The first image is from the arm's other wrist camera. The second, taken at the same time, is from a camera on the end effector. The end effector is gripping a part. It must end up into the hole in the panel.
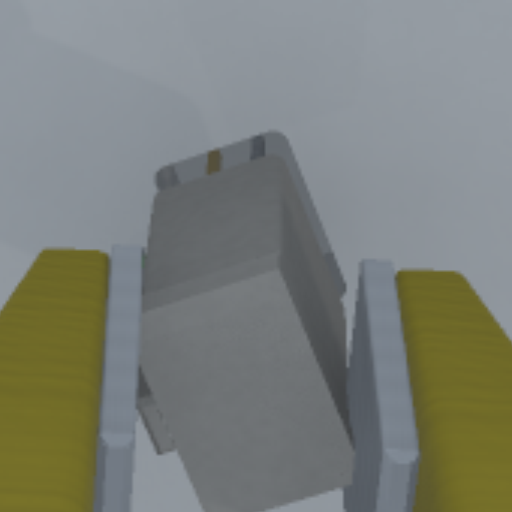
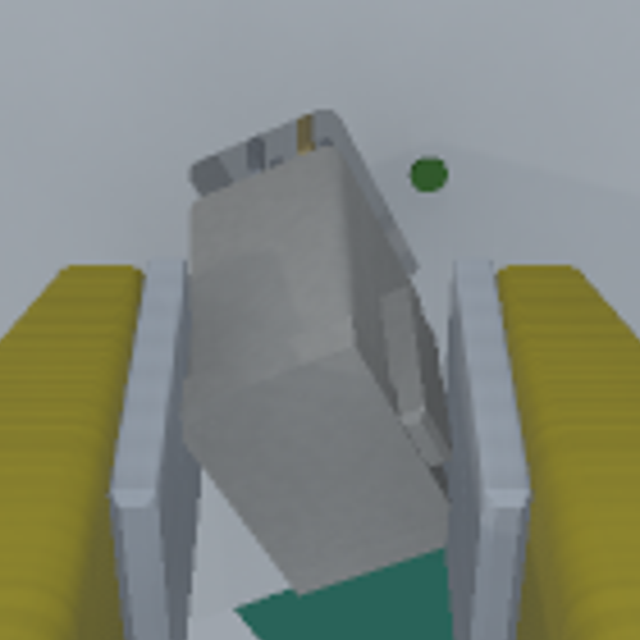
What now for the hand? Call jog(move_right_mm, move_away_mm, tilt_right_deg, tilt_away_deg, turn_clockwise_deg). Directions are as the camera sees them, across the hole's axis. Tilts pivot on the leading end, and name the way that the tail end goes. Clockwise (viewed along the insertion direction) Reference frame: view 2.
jog(0.0, 0.0, 0, 0, 0)
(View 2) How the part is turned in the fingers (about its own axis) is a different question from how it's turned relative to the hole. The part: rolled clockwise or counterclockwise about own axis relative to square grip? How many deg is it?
25 deg counterclockwise
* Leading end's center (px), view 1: (249, 255)
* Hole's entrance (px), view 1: (250, 233)
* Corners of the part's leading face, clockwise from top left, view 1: (149, 192), (281, 148), (349, 317), (219, 358)
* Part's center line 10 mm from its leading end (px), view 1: (246, 337)
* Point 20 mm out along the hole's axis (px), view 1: (243, 405)
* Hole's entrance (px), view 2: (306, 222)
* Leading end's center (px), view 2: (309, 254)
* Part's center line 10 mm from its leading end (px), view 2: (317, 380)
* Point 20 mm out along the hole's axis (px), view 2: (325, 486)
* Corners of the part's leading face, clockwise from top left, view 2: (184, 201), (335, 137), (425, 305), (285, 358)
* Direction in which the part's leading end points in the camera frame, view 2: [-0.05, -0.70, 0.71]
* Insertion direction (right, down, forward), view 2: [-0.05, -0.70, 0.71]
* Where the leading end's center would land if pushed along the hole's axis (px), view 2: (306, 222)
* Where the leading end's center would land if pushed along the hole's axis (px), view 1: (250, 233)
